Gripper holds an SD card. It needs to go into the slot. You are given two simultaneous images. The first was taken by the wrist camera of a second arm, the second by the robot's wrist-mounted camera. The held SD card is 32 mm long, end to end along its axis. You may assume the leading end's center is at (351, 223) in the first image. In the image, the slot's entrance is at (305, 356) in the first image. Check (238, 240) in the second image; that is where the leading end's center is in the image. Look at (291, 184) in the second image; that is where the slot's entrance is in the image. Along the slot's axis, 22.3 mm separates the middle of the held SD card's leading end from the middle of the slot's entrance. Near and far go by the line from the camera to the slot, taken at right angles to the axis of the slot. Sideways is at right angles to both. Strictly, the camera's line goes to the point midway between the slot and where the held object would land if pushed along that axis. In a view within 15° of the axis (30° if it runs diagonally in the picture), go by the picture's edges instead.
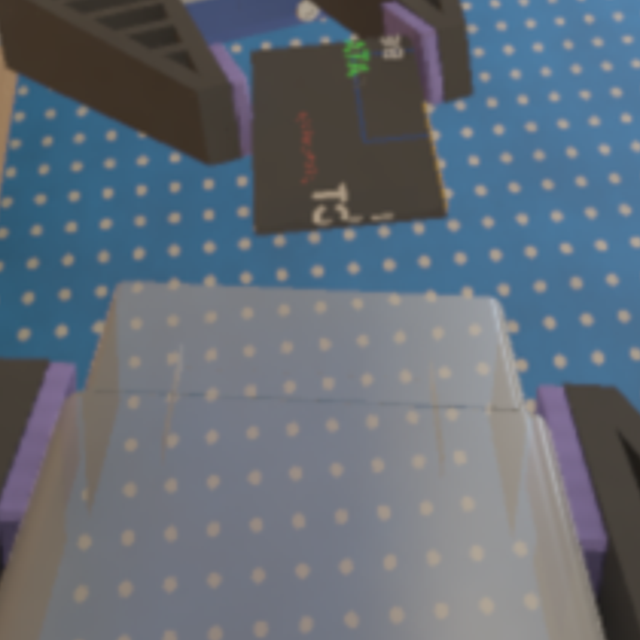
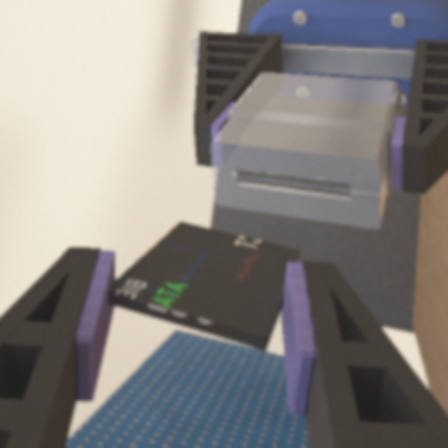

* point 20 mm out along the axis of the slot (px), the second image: (266, 237)
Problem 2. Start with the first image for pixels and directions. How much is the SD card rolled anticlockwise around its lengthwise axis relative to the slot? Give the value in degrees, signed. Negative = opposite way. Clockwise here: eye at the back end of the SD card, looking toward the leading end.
-7
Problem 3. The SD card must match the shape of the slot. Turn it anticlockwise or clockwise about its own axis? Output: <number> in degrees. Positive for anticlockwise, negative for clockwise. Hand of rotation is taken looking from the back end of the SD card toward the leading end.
7
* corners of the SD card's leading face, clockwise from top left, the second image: (180, 220), (301, 249), (299, 261), (178, 231)
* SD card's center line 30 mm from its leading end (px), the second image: (186, 312)
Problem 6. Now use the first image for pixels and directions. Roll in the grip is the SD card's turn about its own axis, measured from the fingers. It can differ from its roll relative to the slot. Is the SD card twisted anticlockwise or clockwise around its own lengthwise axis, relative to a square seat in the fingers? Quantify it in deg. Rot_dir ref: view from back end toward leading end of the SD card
clockwise, 4°
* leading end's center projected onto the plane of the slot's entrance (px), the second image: (270, 180)
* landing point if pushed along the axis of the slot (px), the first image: (355, 357)
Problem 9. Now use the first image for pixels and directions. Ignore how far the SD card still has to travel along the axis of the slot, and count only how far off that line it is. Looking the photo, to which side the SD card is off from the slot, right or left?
Right
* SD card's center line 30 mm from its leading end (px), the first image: (331, 55)
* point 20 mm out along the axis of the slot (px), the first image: (310, 234)
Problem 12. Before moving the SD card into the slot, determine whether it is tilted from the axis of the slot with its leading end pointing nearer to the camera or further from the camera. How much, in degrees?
further, 17°
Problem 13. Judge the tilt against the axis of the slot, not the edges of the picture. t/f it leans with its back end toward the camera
true
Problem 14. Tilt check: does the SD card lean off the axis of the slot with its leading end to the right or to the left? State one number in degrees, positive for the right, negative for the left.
5
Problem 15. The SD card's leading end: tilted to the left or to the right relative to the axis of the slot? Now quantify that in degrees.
right, 5°
